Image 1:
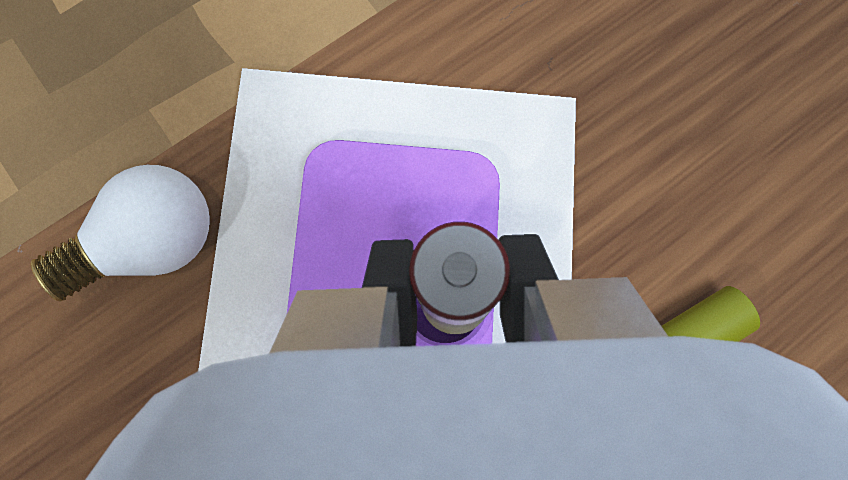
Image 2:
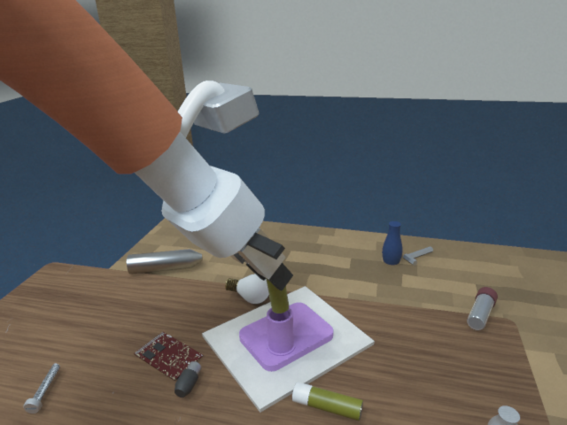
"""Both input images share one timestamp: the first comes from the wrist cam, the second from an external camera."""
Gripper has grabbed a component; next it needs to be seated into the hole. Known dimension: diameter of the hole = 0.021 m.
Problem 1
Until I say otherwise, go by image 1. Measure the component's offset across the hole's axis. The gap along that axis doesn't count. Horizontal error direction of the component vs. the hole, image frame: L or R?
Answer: R

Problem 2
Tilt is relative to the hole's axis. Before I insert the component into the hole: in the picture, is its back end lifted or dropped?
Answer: Dropped

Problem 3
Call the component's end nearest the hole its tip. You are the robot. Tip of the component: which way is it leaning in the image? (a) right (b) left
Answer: a
